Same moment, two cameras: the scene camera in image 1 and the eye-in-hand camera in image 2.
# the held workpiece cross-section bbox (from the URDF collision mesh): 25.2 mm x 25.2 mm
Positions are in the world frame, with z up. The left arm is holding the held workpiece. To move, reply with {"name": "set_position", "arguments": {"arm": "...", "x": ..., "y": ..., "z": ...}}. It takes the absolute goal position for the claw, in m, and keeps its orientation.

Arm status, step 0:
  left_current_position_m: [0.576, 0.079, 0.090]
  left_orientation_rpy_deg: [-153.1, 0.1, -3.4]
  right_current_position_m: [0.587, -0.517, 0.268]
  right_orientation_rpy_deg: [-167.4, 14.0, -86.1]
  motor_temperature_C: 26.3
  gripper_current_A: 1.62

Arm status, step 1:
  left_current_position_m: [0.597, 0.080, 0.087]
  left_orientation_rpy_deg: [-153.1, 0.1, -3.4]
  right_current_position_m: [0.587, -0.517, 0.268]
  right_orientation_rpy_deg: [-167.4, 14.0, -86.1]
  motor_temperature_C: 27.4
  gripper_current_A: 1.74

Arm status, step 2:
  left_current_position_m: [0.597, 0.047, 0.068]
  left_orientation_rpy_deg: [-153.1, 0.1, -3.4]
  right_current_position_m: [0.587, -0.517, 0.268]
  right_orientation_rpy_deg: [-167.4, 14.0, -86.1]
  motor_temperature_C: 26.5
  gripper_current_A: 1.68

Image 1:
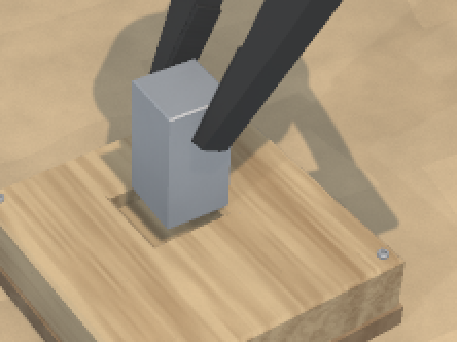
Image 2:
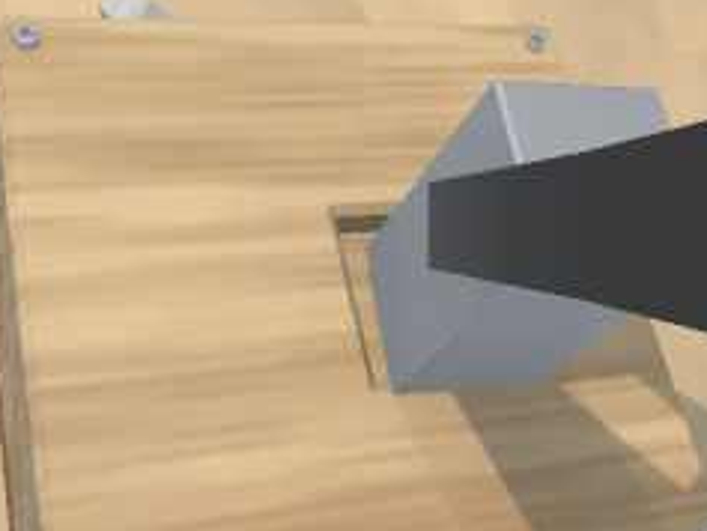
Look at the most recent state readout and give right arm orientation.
[-167.4, 14.0, -86.1]

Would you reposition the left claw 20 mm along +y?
{"name": "set_position", "arguments": {"arm": "left", "x": 0.597, "y": 0.067, "z": 0.068}}

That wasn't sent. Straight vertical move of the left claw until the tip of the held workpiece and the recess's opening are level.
{"name": "set_position", "arguments": {"arm": "left", "x": 0.597, "y": 0.047, "z": 0.068}}

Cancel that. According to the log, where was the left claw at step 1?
[0.597, 0.080, 0.087]
